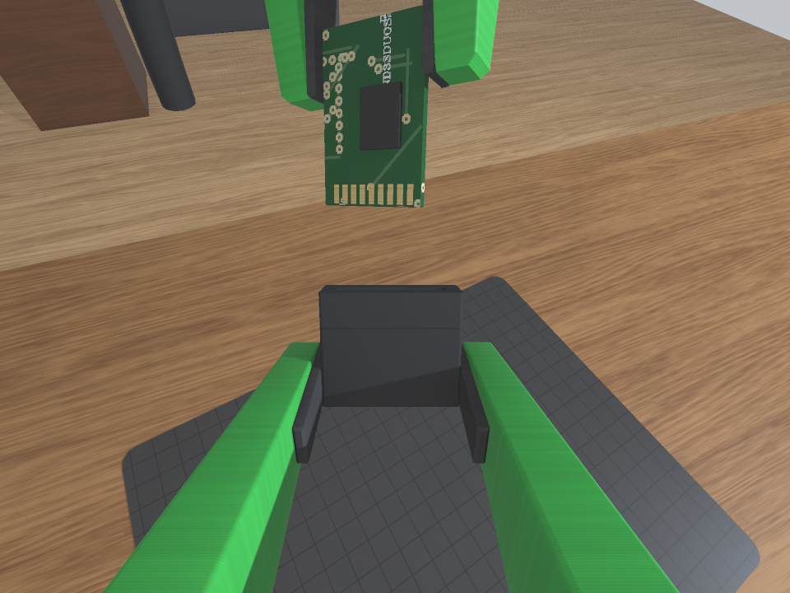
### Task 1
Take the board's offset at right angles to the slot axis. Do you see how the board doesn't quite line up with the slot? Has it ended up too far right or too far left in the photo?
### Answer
It's ended up too far left.

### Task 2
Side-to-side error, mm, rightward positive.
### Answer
-3.7 mm

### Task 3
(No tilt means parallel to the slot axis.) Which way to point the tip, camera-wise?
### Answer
Toward the camera.

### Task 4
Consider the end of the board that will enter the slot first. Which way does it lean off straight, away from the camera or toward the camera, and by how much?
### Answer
Away from the camera, 2°

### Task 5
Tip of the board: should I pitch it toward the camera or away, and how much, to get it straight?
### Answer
Toward, 2°

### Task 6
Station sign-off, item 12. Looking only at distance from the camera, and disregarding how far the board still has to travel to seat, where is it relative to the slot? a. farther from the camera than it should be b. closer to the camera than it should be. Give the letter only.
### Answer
b

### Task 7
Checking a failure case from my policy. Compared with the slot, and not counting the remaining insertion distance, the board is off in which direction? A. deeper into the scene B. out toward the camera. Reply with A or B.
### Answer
B
